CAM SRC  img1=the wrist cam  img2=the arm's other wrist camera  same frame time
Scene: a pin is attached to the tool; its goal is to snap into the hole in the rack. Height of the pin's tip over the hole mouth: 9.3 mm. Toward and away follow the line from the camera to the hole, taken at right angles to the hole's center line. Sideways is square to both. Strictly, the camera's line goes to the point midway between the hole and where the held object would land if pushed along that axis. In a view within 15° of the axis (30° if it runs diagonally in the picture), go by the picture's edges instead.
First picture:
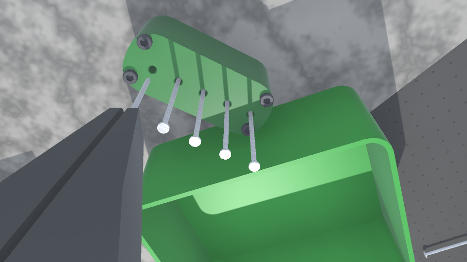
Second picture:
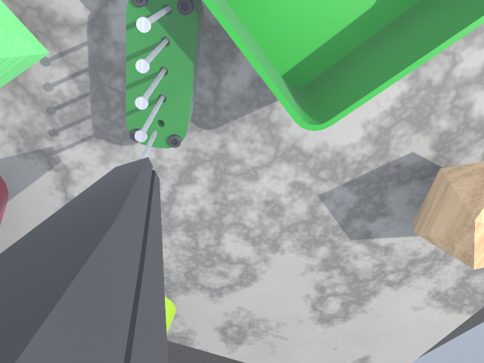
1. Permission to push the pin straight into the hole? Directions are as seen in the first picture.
Yes. It's lined up and straight, so slide it straight in.
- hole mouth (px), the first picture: [152, 69]
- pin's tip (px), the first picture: [149, 77]
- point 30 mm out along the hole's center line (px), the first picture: [137, 99]
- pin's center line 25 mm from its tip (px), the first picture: [135, 104]
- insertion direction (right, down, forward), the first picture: [0.00, -0.52, 0.86]
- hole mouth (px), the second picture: [160, 123]
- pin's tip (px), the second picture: [156, 130]
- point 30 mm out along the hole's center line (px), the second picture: [146, 152]
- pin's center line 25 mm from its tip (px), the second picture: [143, 156]
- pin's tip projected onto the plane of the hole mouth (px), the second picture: [159, 123]
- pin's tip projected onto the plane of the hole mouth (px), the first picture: [153, 69]
